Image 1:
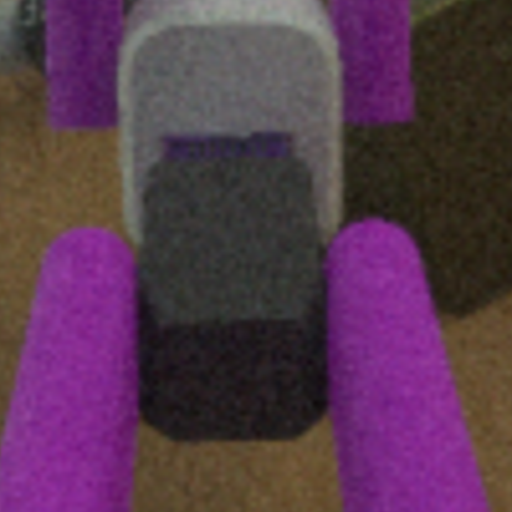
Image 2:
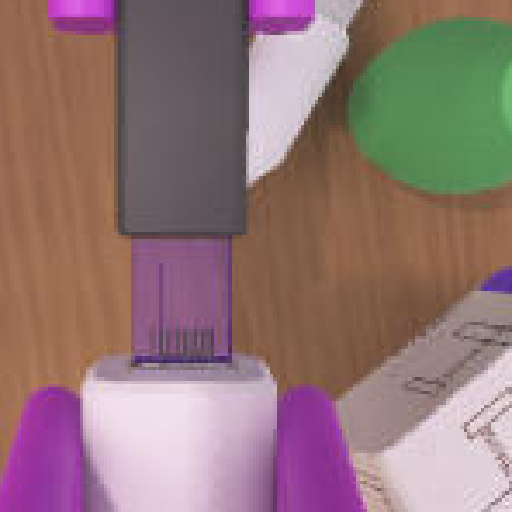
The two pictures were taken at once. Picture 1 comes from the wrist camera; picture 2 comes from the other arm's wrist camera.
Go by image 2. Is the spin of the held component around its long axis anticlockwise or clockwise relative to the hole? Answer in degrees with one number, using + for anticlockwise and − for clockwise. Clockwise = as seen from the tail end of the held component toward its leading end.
0
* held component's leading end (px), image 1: (228, 174)
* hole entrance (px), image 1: (228, 172)
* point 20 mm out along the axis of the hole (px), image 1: (230, 242)
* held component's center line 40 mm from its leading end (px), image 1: (232, 332)
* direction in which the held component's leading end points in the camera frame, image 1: [-0.02, -0.29, 0.96]
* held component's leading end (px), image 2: (181, 359)
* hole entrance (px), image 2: (181, 363)
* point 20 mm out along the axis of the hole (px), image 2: (182, 197)
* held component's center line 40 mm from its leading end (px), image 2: (182, 21)
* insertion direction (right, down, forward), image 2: [0.00, 0.99, 0.11]
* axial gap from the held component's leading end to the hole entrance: 1 mm
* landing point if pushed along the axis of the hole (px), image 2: (181, 363)
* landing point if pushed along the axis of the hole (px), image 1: (228, 172)

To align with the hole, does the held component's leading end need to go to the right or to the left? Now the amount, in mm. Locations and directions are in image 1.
0 mm
